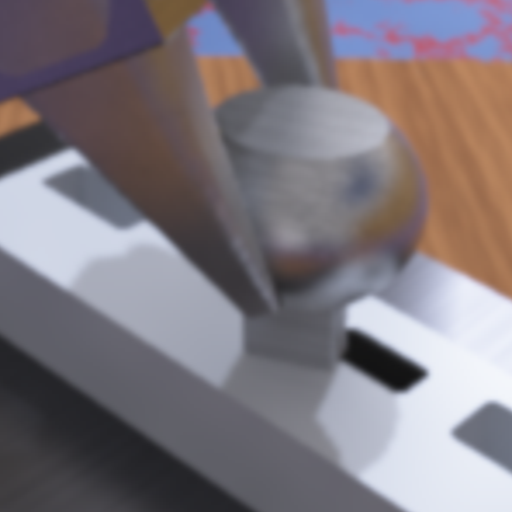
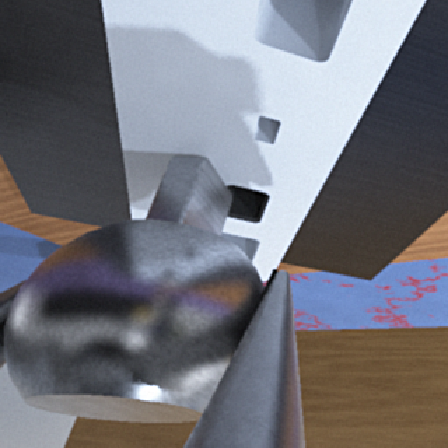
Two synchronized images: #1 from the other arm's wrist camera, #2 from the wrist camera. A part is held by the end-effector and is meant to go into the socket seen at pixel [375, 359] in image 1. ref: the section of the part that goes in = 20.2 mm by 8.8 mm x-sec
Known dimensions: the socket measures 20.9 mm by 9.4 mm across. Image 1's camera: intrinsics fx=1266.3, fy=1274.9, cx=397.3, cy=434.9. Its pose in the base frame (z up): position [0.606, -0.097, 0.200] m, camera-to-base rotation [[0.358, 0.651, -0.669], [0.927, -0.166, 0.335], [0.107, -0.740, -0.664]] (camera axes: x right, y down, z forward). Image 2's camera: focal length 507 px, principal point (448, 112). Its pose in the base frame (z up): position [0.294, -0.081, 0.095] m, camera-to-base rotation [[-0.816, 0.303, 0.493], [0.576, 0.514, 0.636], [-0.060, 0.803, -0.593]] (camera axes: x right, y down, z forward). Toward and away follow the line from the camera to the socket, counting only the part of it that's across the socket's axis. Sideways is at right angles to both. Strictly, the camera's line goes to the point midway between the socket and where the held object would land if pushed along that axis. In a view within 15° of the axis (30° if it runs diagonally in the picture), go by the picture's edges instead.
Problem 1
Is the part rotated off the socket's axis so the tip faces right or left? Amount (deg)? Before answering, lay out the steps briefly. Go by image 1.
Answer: Tip at (293, 351)
50 mm back along its center line: (301, 125)
If it were straight, that would be at (307, 133)
The difference has a component of 7.4 px left
At about 5.52 px/mm, that's 7.4 / 5.52 = 1.3 mm
Its back end leans asin(1.3 / 50) = 1° that way, so its tip points right
So: 1° right
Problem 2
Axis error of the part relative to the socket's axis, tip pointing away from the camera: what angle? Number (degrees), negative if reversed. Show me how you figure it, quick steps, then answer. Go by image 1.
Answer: Tip at (293, 351)
50 mm back along its center line: (301, 125)
If it were straight, that would be at (307, 133)
The difference has a component of 7.7 px away from the camera
At about 2.73 px/mm, that's 7.7 / 2.73 = 2.8 mm
Its back end leans asin(2.8 / 50) = 3° that way, so its tip points towards the camera
So: -3
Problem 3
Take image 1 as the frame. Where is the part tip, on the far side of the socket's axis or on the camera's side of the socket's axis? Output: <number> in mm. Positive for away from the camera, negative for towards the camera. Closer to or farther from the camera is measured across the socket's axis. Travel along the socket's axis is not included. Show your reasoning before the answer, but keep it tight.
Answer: Image 1: tip at (293, 351), socket at (375, 359)
Image 2: tip at (204, 177), socket at (244, 205)
Let g be the gap along the axis, d the offset away from image 1's camera, and s the offset to the right in image 1
s ≈ -17.1 mm
In image 1 it looks -0.4 mm out along the axis: 0.78 g + 0.62 d + 0.03 s = -0.4
In image 2 it looks -4.3 mm out along the axis: 0.92 g - 0.24 d + 0.3 s = -4.3
Solving: g = 0.7 mm, d = -0.7 mm
So: -0.7
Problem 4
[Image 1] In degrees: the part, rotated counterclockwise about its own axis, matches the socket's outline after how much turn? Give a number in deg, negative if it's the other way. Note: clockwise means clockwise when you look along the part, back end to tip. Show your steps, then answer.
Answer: Across its tip, its midline runs from (249, 342) to (338, 360)
Matched to the socket, that would run from (259, 332) to (328, 370)
So it's rolled about 25° counterclockwise
So: -25
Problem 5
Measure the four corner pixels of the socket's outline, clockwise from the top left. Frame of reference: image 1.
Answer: (322, 346), (351, 327), (428, 372), (400, 393)
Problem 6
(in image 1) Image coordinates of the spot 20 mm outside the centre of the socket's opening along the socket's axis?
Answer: (384, 280)
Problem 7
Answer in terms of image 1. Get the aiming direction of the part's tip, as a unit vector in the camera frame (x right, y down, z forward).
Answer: [-0.08, 0.78, 0.62]
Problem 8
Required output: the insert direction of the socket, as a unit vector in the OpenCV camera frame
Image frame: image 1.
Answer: [-0.11, 0.74, 0.66]
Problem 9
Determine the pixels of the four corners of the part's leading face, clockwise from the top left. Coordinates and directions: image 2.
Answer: (171, 156), (206, 156), (233, 196), (202, 196)
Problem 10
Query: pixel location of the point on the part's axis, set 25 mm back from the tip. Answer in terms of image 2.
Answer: (168, 275)
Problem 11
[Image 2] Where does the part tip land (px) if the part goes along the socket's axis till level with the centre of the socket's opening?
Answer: (205, 175)
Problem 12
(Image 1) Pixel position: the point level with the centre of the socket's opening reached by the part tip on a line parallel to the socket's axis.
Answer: (293, 354)
